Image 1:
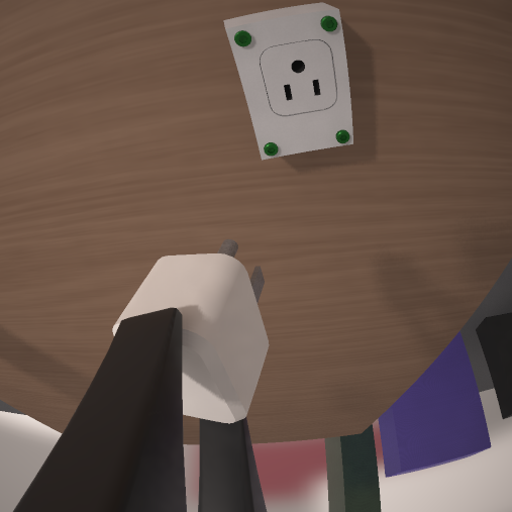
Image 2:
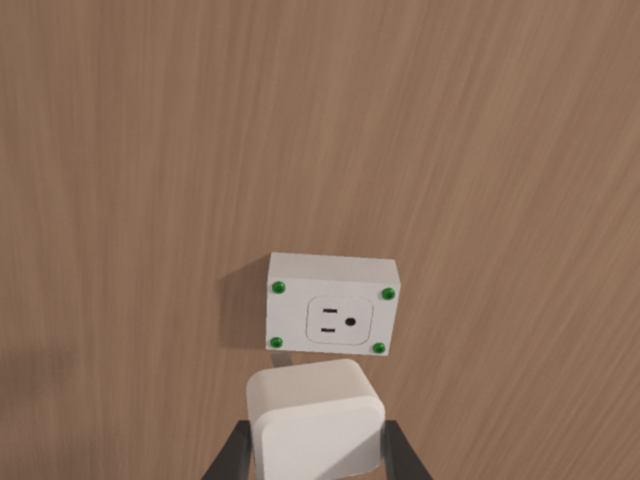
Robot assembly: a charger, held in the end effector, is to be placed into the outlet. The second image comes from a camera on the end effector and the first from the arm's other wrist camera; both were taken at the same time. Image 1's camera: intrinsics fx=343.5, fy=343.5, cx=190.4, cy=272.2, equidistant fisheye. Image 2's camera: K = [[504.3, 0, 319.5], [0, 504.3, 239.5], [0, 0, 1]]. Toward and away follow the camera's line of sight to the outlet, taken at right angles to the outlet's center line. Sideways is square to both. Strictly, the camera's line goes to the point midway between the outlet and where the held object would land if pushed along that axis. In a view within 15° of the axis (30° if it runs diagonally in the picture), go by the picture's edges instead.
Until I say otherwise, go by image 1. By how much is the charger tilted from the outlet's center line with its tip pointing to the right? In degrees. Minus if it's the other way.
15

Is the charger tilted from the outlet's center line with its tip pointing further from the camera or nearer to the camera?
Further

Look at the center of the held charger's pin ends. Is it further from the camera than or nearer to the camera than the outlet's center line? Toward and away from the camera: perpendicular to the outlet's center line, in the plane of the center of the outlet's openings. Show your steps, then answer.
Image 1: tip at [236, 260], outlet at [300, 79]
Image 2: tip at [294, 369], outlet at [339, 321]
Let g be the gap along the axis, d the offset away from image 1's camera, and s the offset to the right in image 1
s ≈ -38.2 mm
In image 1 it looks 33.7 mm out along the axis: 0.38 g + 0.87 d + 0.3 s = 33.7
In image 2 it looks 15.5 mm out along the axis: 0.62 g - 0.06 d + 0.78 s = 15.5
Solving: g = 74.9 mm, d = 19.2 mm
Final answer: Further

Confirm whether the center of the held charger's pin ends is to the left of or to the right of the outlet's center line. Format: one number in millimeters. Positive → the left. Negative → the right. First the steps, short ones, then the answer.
Tip at [236, 260], outlet at [300, 79]
Gap along the axis ≈ 74.5 mm
Pushed straight in, it lands at [228, 138]
Its miss has a component of 86.6 px to the left
Scale that way ≈ 2.26 px/mm
Offset = 86.6 / 2.26 = 38.3 mm
Final answer: 38.3
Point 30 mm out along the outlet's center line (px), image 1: [318, 106]
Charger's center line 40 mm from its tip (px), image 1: [185, 373]
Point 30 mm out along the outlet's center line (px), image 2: [341, 362]
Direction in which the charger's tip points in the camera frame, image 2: [-0.22, -0.24, 0.95]
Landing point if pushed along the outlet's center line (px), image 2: [301, 257]

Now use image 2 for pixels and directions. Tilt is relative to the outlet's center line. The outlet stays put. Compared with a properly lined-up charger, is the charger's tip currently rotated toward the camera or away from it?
The tip is rotated 15° away from the camera.

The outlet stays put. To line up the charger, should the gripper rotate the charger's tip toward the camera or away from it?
Rotate the tip 15° toward the camera.
